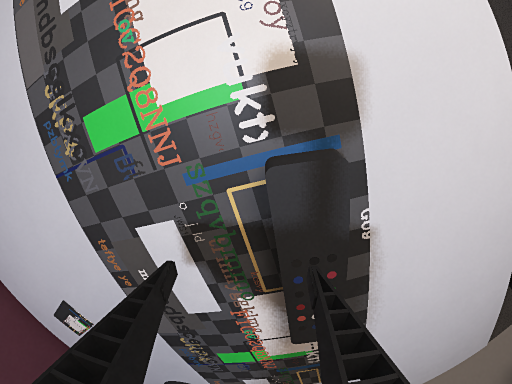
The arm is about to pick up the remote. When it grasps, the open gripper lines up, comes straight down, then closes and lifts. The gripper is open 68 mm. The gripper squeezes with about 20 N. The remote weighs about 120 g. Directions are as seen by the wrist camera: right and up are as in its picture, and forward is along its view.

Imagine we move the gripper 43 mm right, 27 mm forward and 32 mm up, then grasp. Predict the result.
It's held firmly, and lifts cleanly.

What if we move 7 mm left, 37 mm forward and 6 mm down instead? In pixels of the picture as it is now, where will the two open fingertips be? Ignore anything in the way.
(184, 259) and (285, 263)
